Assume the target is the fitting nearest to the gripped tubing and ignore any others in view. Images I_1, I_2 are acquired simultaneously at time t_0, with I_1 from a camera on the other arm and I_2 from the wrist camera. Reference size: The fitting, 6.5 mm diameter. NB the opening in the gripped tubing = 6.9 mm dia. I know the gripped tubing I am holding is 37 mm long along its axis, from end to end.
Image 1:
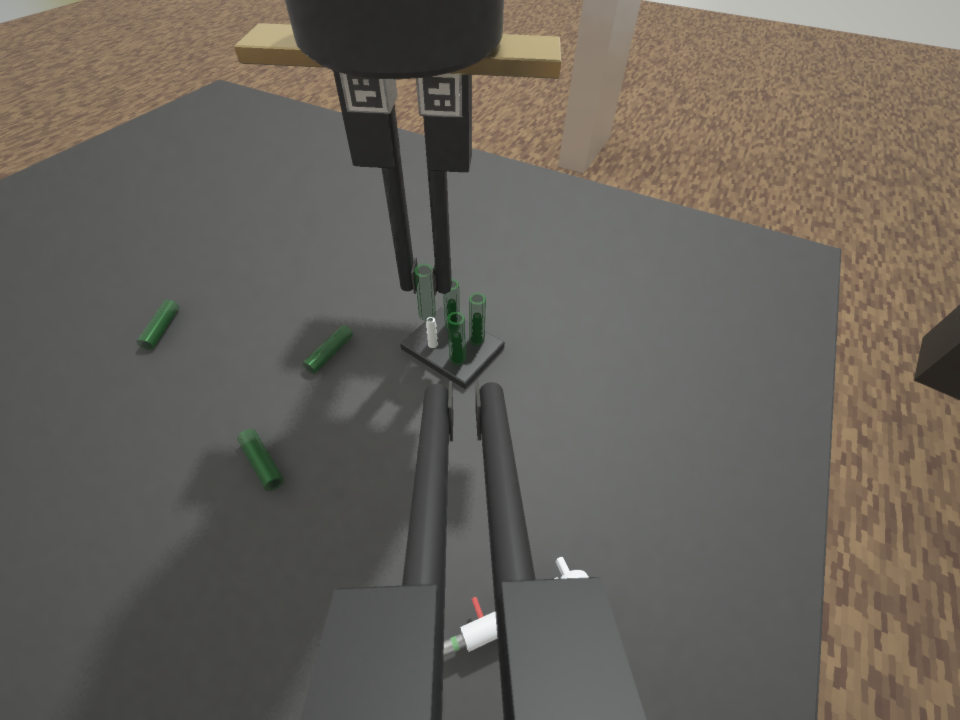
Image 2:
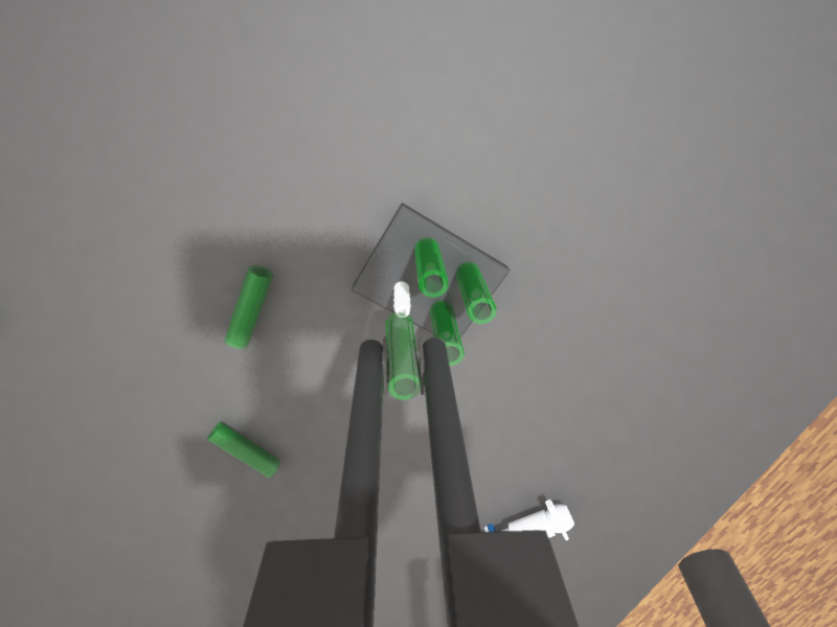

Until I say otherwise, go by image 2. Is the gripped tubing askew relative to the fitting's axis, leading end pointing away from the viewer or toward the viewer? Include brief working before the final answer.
If it were straight, the gripped tubing would be seen about 27° from end-on
It's seen about 32° from end-on
Its rear end leans 32 - 27 = 5° away from the viewer, so its leading end points toward the viewer
Answer: Toward
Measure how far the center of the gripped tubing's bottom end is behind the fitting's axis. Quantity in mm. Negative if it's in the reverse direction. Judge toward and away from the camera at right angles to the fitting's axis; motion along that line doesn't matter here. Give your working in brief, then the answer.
Image 2: leading end at (399, 323), fitting at (402, 311)
Image 1: leading end at (427, 314), fitting at (430, 319)
Let g be the gap along the axis, d the offset away from image 2's camera, and s the offset to the right in image 2
s ≈ -1.3 mm
In image 2 it looks 4.2 mm out along the axis: 0.44 g + 0.9 d + 0.01 s = 4.2
In image 1 it looks 3.3 mm out along the axis: 0.69 g - 0.7 d - 0.16 s = 3.3
Solving: g = 6.2 mm, d = 1.7 mm
Answer: 1.7
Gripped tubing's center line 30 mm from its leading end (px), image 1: (424, 279)
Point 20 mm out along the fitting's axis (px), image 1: (428, 295)
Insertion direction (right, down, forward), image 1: [-0.01, 0.63, 0.78]
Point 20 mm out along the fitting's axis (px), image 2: (403, 337)
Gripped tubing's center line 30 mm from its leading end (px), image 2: (403, 372)
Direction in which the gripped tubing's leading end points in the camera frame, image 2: [-0.08, -0.51, 0.86]
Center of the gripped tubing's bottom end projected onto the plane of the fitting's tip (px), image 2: (399, 316)
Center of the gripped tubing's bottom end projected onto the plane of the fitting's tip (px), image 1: (428, 321)
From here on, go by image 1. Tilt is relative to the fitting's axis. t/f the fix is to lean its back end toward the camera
false
